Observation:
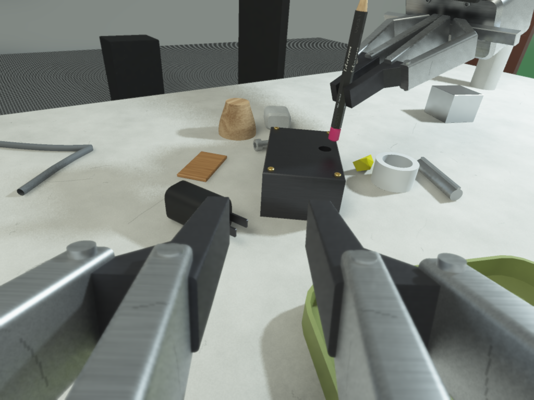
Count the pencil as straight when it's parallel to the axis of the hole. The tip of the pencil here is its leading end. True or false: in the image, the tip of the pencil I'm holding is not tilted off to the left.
False
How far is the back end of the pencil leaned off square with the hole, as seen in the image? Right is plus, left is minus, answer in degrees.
3°
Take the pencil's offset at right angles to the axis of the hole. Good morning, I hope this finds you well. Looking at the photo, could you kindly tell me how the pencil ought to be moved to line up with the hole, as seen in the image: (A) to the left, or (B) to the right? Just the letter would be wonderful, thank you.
A
